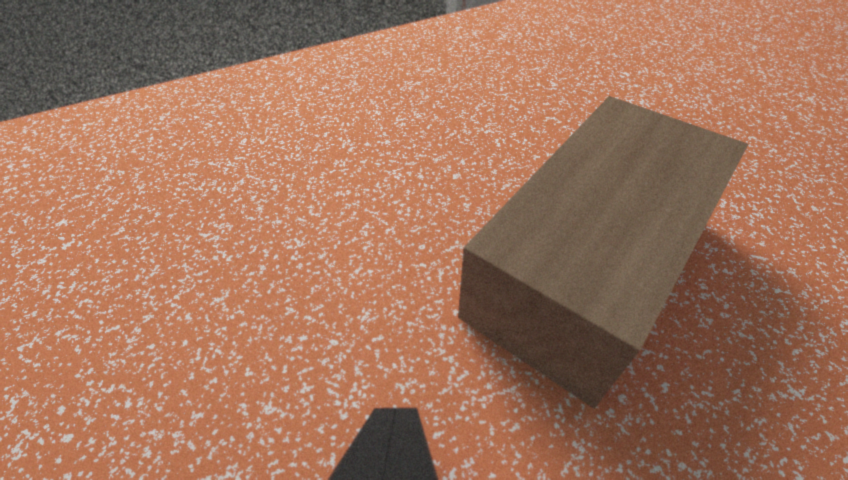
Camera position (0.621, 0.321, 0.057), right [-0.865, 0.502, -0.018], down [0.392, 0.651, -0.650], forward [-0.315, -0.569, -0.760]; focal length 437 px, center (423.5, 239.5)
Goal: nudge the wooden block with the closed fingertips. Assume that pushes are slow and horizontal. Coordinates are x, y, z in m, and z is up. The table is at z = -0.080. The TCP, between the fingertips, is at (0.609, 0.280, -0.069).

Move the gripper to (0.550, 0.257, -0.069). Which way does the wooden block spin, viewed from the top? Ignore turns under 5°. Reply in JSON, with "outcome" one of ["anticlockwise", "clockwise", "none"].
{"outcome": "clockwise"}
